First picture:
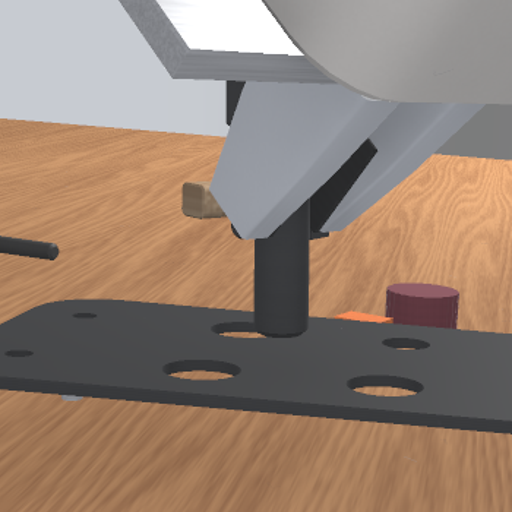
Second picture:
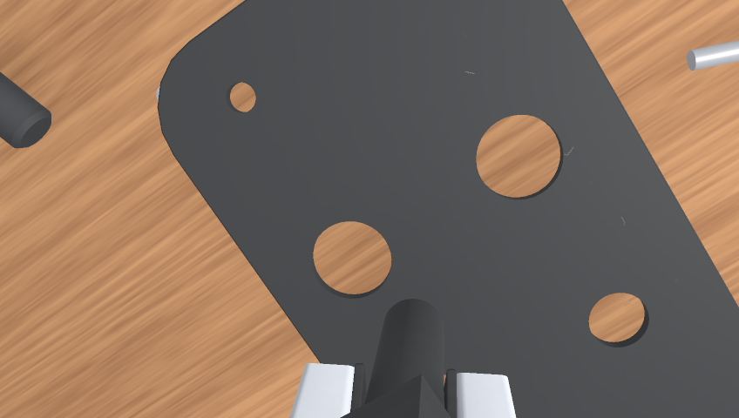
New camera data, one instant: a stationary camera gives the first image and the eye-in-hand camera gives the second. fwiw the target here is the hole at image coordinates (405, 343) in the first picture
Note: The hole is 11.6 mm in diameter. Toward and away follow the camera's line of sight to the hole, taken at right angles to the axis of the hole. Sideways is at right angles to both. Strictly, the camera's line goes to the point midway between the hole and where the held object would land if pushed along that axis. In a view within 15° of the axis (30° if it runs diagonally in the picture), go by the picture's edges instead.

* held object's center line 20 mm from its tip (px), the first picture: (282, 239)
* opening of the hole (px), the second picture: (618, 320)
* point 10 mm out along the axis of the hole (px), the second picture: (636, 342)
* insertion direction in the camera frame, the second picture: [0.08, -0.22, 0.97]
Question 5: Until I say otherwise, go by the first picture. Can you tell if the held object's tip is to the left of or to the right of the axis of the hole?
left
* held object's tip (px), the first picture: (281, 332)
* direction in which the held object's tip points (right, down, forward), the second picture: [0.12, -0.21, 0.97]
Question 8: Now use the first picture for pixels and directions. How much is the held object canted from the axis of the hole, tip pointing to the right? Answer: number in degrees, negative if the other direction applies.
2
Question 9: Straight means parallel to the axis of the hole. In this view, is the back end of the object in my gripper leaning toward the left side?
Yes
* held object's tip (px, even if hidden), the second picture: (413, 324)
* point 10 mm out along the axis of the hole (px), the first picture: (408, 302)
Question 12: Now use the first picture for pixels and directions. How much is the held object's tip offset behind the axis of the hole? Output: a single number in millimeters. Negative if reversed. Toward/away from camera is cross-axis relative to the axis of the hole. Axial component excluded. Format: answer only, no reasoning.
-30
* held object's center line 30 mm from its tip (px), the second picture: (404, 408)
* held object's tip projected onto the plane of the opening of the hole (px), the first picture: (279, 369)
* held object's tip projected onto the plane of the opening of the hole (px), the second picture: (414, 308)
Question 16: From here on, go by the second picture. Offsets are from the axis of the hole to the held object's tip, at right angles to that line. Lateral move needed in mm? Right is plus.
37 mm
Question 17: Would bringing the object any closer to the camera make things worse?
Yes
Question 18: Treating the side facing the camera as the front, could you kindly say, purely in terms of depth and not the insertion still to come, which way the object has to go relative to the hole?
Toward the back
